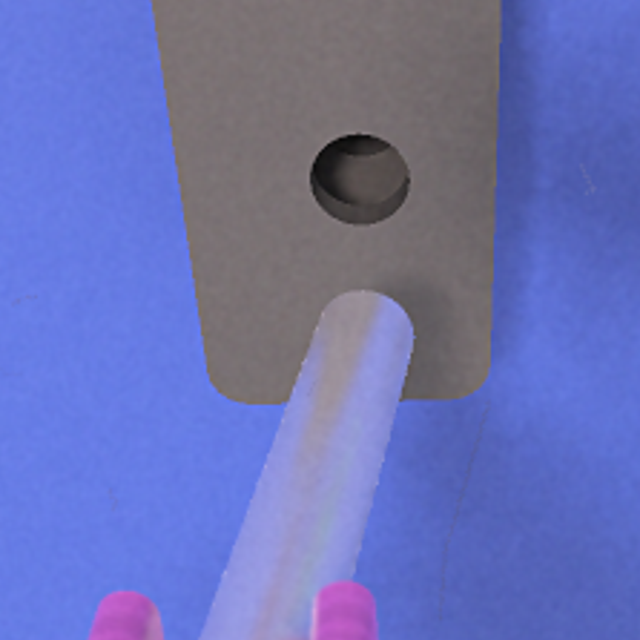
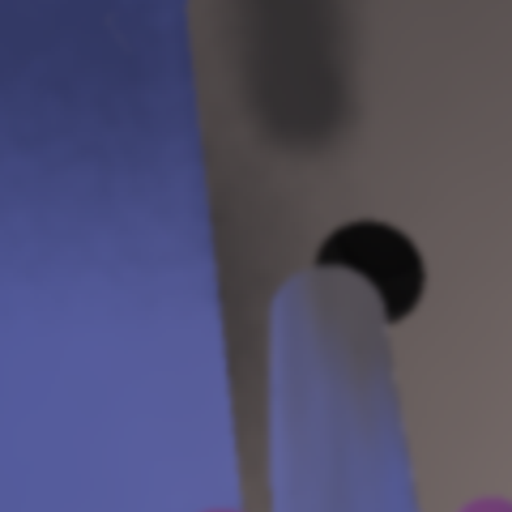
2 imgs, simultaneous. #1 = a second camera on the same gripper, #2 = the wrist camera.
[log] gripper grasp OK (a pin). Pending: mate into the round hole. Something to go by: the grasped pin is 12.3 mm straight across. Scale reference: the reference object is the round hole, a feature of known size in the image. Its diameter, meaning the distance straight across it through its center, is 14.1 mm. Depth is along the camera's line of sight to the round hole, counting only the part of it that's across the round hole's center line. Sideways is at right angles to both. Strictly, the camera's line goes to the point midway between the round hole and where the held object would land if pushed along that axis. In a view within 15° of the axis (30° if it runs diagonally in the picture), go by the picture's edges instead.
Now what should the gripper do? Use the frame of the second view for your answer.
Tilt the pin's tail end 10° left, pivoting on its tip. Move the pin 2 mm right and 3 mm to the far side. Then slide it straight in.

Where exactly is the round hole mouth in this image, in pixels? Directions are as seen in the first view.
[360, 180]

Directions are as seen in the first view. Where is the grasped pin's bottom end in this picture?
[366, 333]

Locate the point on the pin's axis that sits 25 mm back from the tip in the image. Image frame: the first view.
[330, 446]

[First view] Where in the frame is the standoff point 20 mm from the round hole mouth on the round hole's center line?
[359, 256]

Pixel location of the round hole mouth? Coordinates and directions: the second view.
[369, 274]

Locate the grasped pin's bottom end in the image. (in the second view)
[328, 319]

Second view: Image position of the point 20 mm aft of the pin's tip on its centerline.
[335, 396]

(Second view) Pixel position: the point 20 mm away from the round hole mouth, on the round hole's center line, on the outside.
[350, 324]

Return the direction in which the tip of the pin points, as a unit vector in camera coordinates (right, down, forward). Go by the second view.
[-0.19, -0.46, 0.87]

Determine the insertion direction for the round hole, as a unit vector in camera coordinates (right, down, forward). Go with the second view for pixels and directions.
[-0.03, -0.40, 0.92]

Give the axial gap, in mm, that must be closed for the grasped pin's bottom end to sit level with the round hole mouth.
31 mm

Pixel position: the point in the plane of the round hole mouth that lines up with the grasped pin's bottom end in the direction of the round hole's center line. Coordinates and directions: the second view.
[361, 242]

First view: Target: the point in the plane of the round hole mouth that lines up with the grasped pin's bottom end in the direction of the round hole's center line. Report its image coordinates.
[366, 207]

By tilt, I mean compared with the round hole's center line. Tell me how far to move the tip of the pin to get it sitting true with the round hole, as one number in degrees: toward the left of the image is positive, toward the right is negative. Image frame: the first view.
9°
